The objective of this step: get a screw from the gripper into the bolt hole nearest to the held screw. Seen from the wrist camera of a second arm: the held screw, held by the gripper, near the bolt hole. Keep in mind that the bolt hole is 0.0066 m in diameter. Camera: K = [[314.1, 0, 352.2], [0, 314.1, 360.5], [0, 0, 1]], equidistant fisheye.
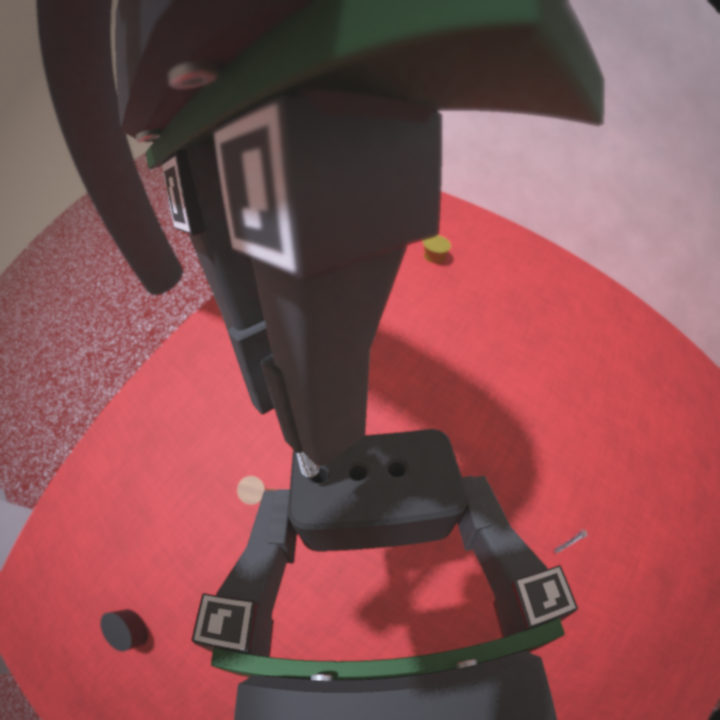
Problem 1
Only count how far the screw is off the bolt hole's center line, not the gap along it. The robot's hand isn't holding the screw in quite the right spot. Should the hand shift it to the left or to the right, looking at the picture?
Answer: It should shift it to the right.

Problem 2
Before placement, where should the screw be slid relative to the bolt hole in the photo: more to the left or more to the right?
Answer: It should be slid more to the right.

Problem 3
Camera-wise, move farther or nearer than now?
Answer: Farther
